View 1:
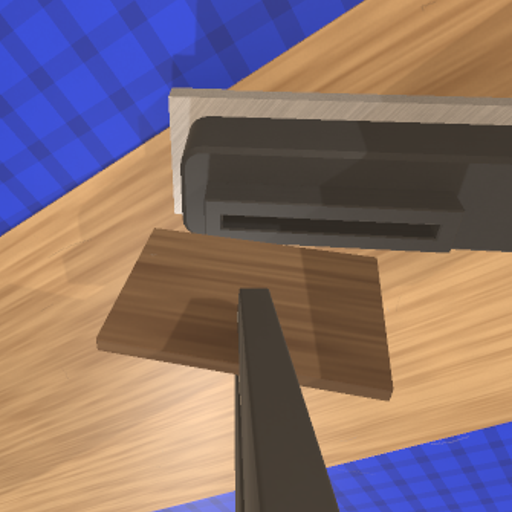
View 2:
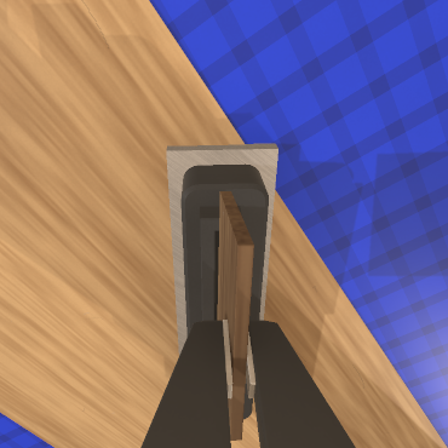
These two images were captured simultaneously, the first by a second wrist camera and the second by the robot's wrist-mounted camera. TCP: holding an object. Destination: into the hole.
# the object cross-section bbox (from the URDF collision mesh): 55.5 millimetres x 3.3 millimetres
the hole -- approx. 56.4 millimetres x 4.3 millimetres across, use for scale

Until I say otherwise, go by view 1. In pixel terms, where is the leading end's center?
(261, 247)

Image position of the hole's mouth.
(328, 227)

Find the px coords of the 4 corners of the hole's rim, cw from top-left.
(222, 215), (440, 225), (436, 239), (221, 228)

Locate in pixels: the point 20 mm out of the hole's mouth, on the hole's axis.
(337, 277)

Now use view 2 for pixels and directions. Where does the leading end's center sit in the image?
(223, 275)

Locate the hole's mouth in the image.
(220, 299)

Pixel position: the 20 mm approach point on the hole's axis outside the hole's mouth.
(223, 337)

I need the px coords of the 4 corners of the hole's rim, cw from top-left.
(214, 231), (227, 231), (225, 354), (214, 355)

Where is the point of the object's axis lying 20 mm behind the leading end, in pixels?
(230, 309)

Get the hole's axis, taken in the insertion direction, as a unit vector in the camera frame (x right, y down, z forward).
[0.00, -0.53, 0.85]

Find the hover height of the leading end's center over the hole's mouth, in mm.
10.2

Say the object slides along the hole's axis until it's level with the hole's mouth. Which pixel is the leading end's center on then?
(221, 258)

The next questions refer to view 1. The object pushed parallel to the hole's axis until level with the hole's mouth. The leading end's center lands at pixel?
(261, 223)

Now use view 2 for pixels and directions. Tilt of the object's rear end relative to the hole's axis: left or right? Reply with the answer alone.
right

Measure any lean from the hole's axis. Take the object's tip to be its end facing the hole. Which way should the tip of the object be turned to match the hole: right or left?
Right

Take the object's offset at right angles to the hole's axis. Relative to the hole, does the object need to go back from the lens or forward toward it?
Back from the lens, 17.6 mm.

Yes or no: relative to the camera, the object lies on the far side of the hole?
No

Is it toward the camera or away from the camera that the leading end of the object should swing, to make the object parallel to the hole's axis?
toward

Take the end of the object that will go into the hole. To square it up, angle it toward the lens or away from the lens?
Toward the lens

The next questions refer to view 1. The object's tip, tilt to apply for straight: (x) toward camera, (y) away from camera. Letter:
x

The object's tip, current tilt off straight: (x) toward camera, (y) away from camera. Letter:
y
